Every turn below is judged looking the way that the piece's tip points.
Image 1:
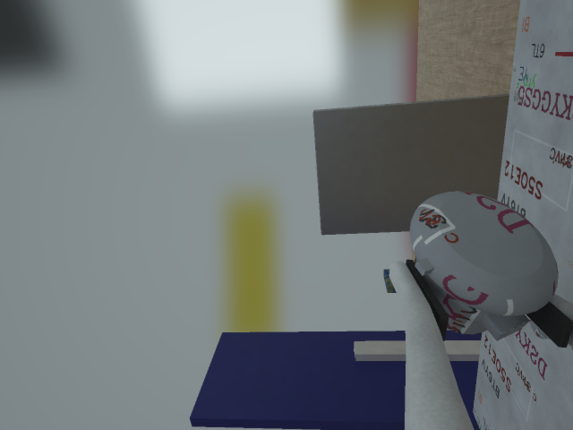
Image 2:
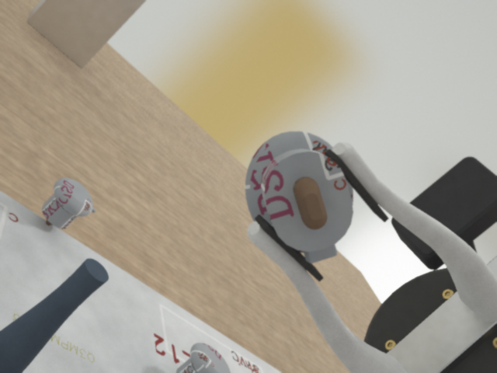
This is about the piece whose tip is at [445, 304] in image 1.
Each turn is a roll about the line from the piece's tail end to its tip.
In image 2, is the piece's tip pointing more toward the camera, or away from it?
Toward
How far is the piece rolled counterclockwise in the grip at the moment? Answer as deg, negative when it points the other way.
26
